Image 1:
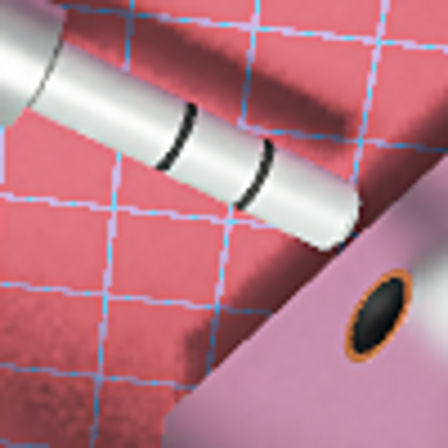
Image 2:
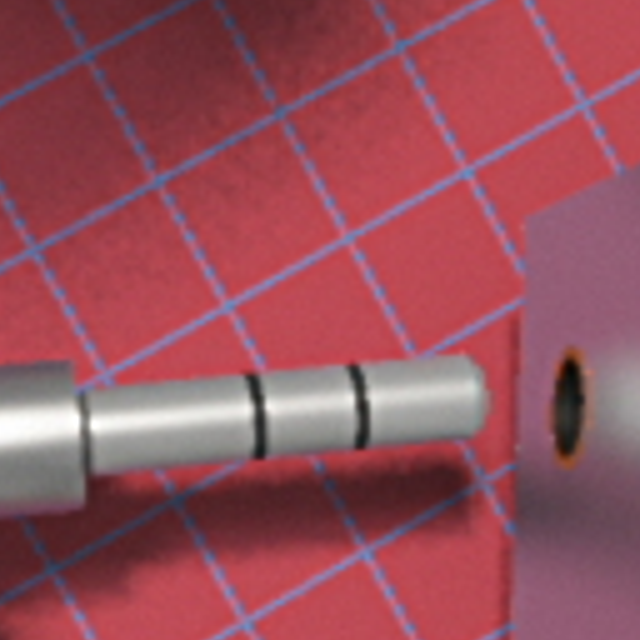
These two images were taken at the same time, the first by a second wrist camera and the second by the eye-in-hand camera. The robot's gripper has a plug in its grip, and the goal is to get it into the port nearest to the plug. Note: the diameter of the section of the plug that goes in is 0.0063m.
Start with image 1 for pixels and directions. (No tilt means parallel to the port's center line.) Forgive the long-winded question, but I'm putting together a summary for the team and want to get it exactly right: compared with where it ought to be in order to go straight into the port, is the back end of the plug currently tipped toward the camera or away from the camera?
Away
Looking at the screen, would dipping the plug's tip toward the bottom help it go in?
Yes
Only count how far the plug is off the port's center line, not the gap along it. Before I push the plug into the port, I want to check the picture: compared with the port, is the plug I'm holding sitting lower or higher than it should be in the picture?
higher
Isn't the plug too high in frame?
Yes
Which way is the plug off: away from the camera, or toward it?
away
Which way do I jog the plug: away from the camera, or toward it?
toward
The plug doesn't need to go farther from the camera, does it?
No, it doesn't.
